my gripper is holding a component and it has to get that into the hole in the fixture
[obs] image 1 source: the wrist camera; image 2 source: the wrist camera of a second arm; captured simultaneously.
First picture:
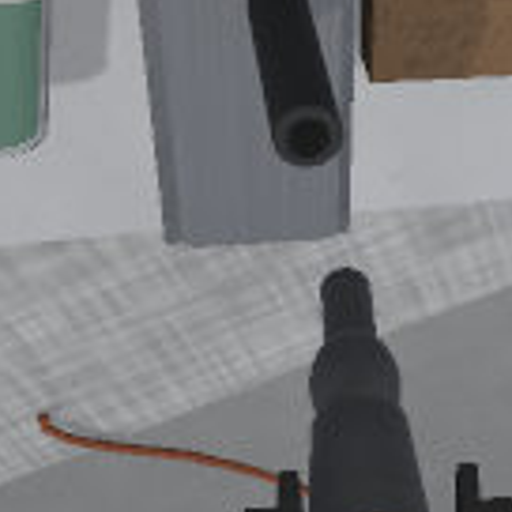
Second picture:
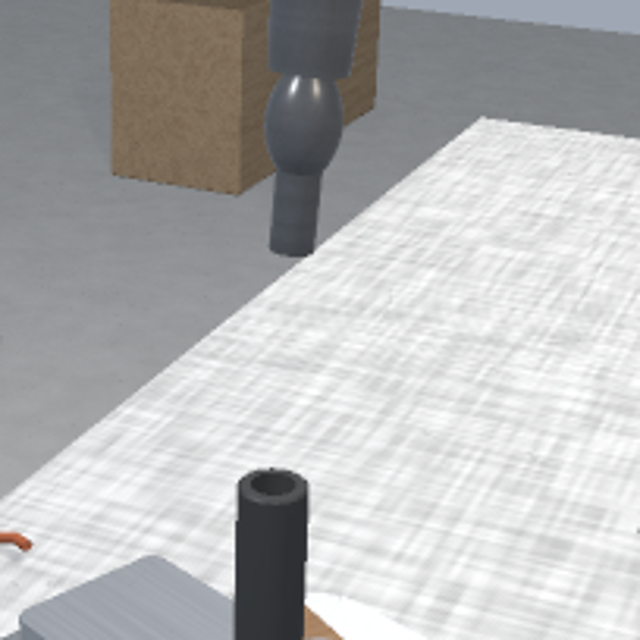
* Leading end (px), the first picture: (345, 286)
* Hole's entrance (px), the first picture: (308, 138)
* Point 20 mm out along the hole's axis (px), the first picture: (326, 216)
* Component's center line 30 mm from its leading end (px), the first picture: (362, 459)
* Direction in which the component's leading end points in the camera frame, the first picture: [-0.10, -0.72, 0.68]
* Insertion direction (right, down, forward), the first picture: [-0.18, -0.72, 0.67]
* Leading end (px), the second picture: (291, 250)
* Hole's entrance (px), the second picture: (273, 484)
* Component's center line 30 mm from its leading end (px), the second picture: (312, 37)
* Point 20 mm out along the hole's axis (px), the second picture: (277, 363)
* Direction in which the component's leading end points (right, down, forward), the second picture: [-0.09, 0.94, 0.33]
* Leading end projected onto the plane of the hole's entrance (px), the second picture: (283, 488)
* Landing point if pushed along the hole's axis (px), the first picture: (307, 126)
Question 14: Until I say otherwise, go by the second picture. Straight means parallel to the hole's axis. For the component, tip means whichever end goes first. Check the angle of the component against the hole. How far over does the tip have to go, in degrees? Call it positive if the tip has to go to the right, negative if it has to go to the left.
+3°
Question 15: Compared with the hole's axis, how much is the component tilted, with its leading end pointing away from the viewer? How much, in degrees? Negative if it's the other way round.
-3
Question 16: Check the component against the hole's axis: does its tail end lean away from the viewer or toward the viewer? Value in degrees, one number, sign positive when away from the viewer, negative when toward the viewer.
3
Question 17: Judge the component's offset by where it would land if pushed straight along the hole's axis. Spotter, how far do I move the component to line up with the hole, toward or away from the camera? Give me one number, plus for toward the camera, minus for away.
-1.4 mm
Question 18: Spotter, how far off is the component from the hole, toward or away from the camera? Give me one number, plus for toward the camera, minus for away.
+1.4 mm
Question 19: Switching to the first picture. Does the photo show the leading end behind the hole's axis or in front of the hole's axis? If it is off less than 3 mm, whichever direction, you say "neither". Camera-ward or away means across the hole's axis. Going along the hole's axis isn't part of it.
neither
